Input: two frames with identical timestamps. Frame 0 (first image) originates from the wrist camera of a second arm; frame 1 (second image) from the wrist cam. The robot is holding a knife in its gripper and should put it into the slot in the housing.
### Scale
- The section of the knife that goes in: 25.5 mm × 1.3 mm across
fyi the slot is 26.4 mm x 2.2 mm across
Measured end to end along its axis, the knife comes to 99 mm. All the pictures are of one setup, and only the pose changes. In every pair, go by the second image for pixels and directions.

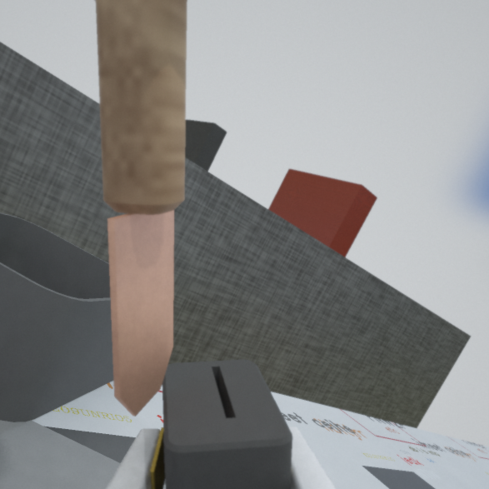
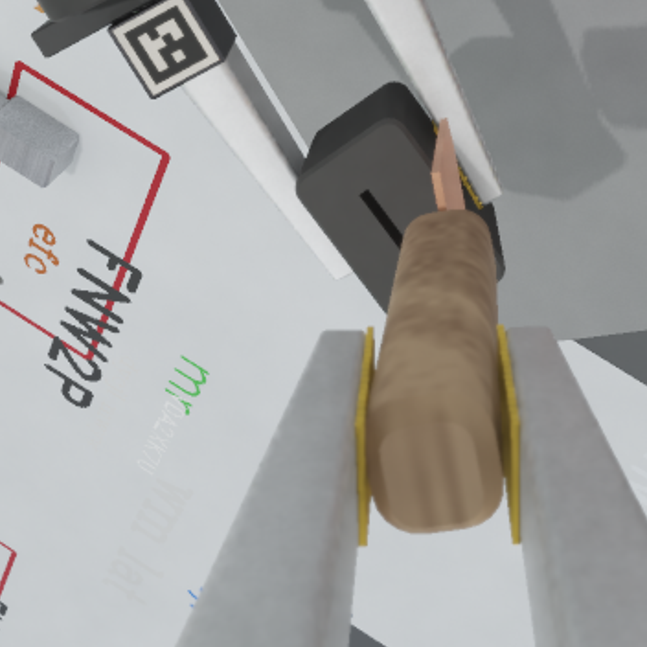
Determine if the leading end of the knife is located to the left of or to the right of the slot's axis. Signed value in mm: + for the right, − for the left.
10.7

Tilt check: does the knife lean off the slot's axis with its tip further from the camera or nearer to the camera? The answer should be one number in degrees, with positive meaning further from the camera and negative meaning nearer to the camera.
1

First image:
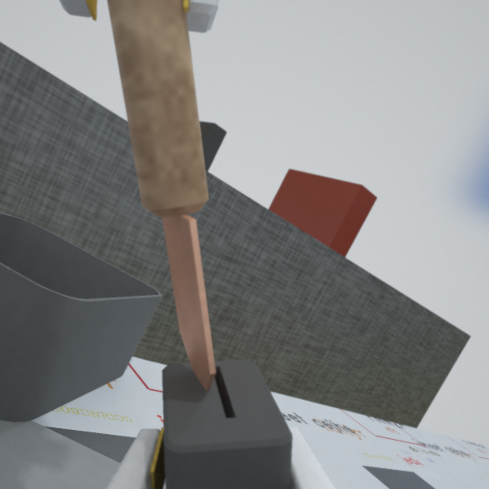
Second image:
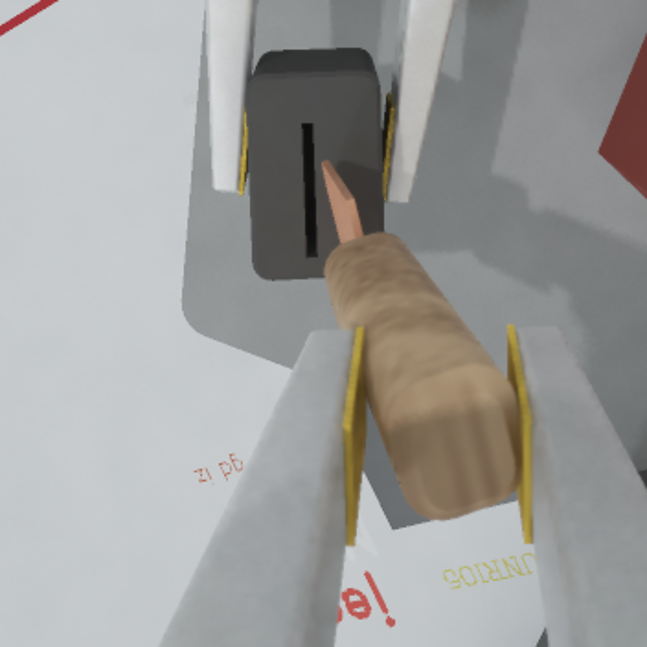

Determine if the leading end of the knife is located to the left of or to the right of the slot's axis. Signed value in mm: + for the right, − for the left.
5.0

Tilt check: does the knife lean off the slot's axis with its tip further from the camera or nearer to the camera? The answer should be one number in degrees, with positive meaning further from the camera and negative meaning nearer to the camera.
4
